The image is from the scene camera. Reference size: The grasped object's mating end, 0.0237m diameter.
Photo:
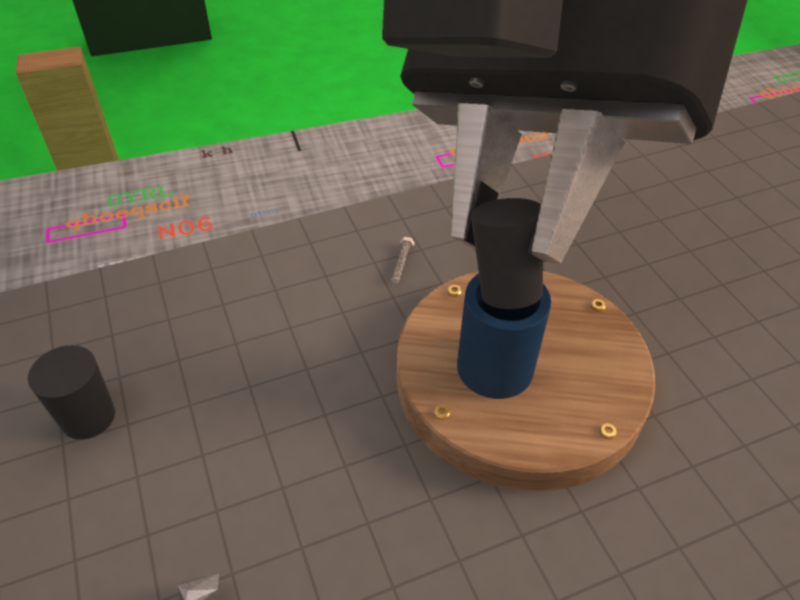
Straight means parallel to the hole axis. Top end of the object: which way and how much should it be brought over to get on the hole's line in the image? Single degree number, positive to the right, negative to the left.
12°
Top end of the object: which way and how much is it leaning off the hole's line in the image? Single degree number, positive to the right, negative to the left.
-12°
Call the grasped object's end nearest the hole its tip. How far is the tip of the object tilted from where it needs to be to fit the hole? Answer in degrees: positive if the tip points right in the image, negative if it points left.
+12°
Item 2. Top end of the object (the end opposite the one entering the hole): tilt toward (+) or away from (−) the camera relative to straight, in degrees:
-16°
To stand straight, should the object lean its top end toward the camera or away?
toward
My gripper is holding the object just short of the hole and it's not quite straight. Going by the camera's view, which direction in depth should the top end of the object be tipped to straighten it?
Toward the camera
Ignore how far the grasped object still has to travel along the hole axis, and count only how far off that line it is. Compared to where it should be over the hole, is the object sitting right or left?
right
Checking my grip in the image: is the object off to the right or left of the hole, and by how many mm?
Right, 1.2 mm
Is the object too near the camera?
Yes
